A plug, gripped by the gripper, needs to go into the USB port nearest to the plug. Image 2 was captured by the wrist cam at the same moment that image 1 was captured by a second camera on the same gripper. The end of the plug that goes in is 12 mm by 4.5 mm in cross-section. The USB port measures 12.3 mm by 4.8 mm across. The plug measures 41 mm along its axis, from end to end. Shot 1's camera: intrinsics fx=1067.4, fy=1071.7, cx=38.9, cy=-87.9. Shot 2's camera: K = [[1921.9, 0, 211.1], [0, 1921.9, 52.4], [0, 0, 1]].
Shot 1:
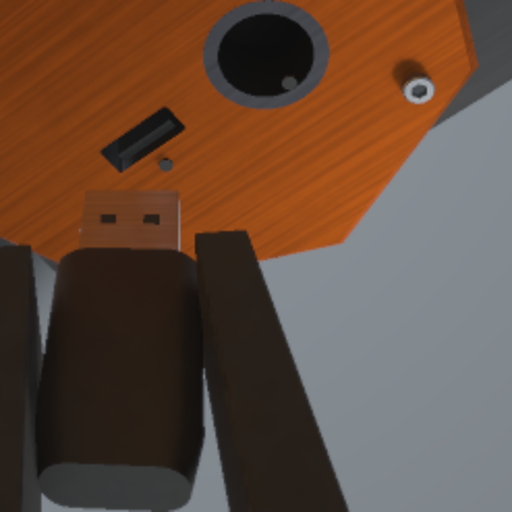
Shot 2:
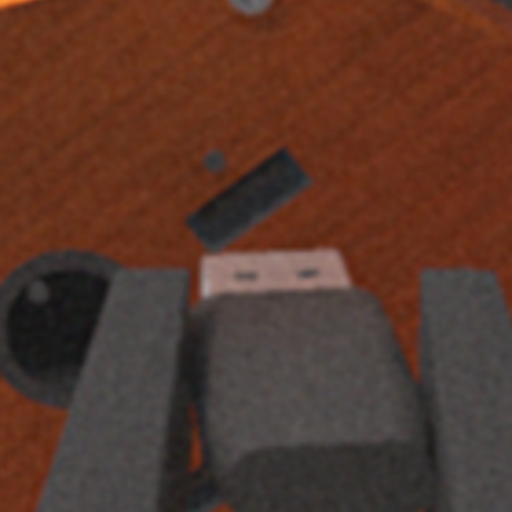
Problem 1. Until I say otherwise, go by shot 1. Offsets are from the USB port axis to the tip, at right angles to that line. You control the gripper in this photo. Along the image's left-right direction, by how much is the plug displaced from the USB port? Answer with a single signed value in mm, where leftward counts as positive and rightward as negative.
+1.3 mm

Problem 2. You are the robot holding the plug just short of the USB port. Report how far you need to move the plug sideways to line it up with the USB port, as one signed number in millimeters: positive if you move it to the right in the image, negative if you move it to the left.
+1.3 mm

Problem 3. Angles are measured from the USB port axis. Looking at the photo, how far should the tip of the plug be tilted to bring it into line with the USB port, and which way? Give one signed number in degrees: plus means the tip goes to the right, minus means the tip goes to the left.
-2°

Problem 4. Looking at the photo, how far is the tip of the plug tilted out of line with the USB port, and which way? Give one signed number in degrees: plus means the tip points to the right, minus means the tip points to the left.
2°

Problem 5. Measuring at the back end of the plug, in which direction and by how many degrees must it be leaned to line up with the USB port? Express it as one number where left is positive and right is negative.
-2°

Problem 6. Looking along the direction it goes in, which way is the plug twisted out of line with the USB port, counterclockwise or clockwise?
It's twisted 37° clockwise out of line.

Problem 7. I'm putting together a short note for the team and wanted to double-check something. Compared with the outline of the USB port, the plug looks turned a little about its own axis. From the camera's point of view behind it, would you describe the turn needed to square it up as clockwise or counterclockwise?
Counterclockwise

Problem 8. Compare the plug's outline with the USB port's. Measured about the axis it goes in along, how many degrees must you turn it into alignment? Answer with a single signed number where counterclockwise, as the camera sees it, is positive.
+37 degrees

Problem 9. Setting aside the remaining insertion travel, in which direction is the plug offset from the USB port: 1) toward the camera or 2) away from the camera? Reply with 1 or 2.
1

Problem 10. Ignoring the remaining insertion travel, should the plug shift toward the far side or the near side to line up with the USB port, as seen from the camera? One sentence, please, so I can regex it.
It should shift toward the far side.

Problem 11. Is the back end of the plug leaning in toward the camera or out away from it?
away

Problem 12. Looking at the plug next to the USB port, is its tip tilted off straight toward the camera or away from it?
Its tip is tilted off toward the camera.

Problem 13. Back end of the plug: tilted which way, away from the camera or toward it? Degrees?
Away from the camera, 2°
